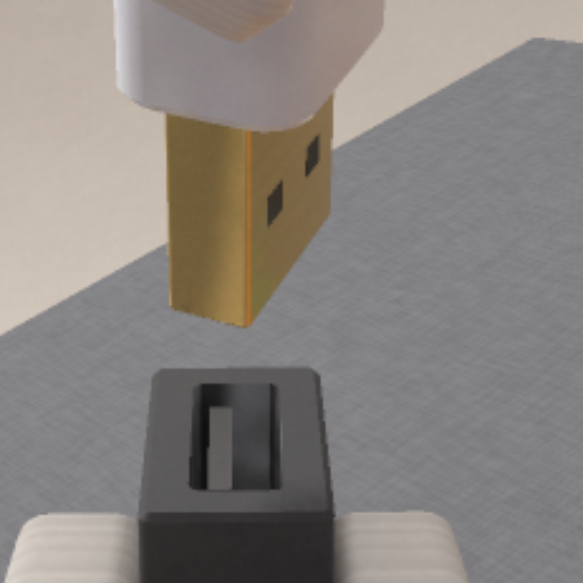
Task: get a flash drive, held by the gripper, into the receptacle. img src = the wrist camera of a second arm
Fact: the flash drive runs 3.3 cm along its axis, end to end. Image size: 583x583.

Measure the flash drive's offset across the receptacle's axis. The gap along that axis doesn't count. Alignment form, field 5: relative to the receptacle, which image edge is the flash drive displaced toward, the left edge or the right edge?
Right edge
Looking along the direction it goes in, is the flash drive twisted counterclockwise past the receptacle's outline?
No.
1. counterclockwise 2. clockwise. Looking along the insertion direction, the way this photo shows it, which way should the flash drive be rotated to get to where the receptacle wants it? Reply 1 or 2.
1
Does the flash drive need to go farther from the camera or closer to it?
Farther from the camera, by 2.4 mm.
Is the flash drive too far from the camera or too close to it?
Too close to the camera, by 2.4 mm.
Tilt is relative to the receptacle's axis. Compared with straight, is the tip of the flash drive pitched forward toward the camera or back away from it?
The tip is pitched back away from the camera.
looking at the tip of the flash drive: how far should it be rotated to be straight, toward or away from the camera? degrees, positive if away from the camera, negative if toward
-11°
